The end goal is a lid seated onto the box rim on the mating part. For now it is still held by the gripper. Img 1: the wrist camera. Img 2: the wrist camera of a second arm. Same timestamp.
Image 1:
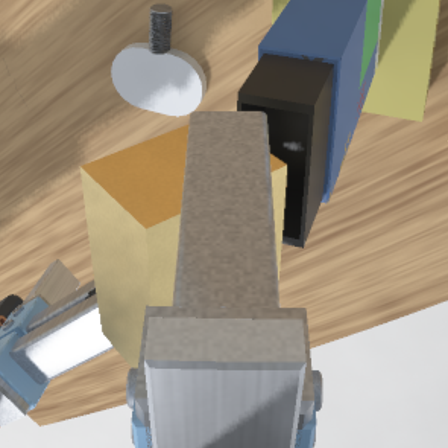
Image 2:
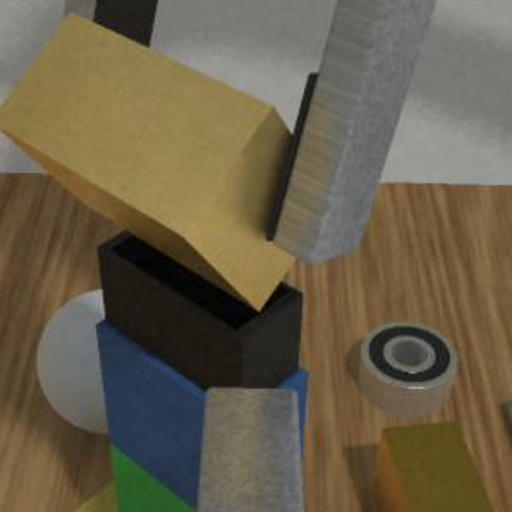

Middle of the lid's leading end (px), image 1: [246, 228]
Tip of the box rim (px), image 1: [272, 174]
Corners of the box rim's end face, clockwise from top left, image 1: [237, 92], [314, 105], [303, 248], [235, 233]
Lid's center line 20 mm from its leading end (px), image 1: [172, 264]
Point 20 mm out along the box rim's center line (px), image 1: [247, 224]
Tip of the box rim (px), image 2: [197, 269]
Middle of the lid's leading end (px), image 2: [202, 203]
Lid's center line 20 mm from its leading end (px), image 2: [156, 152]
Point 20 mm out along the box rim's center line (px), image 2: [195, 189]
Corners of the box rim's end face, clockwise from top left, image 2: [97, 246], [158, 209], [303, 293], [242, 339]
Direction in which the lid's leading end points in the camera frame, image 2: [0.39, 0.35, 0.85]
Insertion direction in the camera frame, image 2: [0.01, 0.75, 0.67]
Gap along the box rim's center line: 18 mm
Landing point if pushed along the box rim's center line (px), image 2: [204, 276]
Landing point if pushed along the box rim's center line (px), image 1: [269, 182]

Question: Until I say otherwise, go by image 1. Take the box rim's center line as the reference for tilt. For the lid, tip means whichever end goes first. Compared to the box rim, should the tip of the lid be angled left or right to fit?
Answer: Left.

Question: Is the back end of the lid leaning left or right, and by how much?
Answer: Left, 32°

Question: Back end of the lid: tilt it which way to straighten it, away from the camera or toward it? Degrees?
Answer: Toward the camera, 12°

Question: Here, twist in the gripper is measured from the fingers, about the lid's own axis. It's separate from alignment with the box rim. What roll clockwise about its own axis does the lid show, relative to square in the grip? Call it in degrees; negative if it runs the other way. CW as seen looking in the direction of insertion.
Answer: 0

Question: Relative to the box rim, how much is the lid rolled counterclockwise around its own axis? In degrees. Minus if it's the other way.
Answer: 0

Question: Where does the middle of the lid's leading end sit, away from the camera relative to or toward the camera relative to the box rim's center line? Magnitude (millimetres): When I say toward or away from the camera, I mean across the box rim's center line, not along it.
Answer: 3 mm away
